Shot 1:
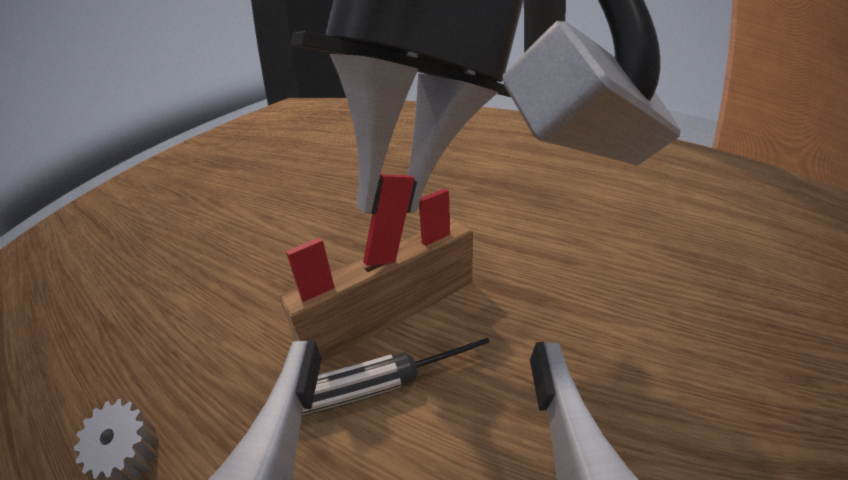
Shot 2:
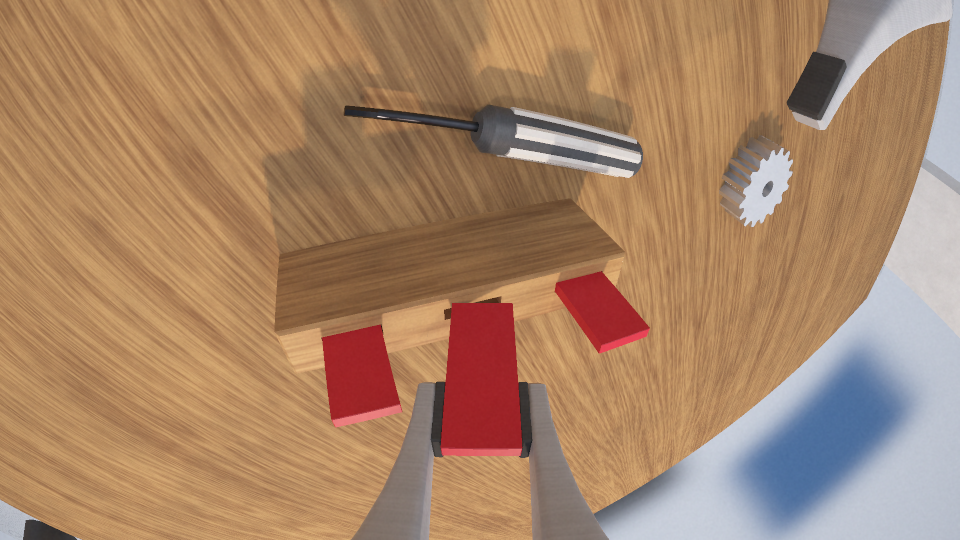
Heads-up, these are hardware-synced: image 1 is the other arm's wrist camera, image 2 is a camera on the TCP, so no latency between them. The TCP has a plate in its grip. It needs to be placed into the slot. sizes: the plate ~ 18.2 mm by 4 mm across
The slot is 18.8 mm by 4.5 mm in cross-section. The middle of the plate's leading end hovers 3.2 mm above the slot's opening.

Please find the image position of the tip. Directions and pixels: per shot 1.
(379,262)
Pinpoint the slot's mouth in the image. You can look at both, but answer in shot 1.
(380,263)
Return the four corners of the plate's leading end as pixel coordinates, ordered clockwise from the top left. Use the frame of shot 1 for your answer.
(362,262), (391,259), (395,262), (366,266)
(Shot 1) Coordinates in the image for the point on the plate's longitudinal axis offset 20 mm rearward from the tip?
(386,228)
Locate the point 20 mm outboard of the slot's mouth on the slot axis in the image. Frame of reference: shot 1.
(375,233)
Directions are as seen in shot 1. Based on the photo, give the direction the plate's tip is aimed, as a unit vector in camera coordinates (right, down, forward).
[-0.23, 0.90, 0.37]
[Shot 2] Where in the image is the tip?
(482,307)
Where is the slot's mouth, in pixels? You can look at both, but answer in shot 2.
(473,308)
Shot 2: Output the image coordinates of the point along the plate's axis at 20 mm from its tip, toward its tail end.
(482,358)
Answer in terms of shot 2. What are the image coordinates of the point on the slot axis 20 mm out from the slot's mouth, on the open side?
(496,354)
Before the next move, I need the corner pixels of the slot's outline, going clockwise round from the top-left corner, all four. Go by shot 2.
(443,309), (501,296), (500,306), (444,320)
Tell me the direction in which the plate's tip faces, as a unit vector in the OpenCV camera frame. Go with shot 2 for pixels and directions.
[0.01, -0.62, 0.79]
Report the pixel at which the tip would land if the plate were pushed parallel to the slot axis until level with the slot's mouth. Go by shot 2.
(478,300)
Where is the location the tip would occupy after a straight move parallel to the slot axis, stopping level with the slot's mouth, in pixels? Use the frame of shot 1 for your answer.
(380,267)
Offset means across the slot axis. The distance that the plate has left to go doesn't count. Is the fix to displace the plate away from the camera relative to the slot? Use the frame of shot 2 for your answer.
Yes
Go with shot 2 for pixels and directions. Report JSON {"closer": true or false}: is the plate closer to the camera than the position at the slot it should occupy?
{"closer": true}
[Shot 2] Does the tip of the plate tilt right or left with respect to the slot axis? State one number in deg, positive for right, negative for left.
19
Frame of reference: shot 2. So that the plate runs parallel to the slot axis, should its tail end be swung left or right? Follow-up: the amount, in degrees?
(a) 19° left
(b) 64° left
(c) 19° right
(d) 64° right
c
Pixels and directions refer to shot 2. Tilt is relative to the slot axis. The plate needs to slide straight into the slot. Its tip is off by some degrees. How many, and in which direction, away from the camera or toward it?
7 degrees, away from the camera.
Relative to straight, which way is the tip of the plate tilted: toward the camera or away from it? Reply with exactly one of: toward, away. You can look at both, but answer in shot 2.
away
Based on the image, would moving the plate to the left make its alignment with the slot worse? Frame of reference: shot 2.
No
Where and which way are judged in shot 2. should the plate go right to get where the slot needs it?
no
